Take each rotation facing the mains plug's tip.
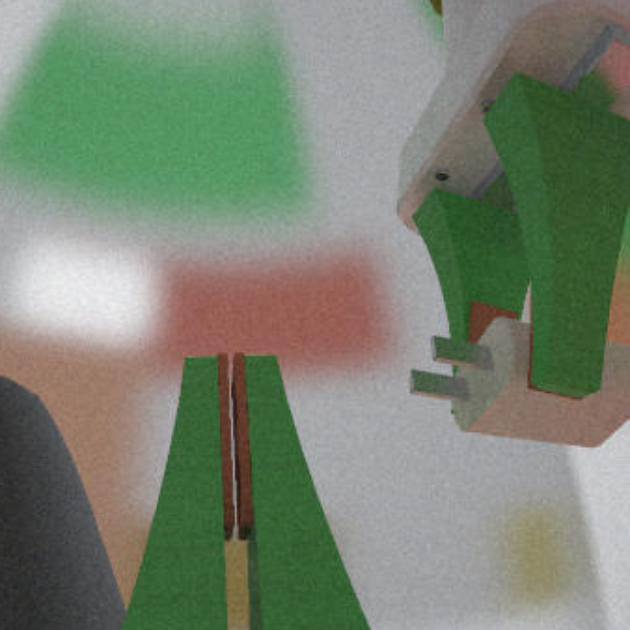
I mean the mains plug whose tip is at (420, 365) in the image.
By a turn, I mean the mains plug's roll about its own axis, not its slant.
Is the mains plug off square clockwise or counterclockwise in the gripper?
counterclockwise
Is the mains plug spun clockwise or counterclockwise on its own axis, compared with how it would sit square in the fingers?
counterclockwise
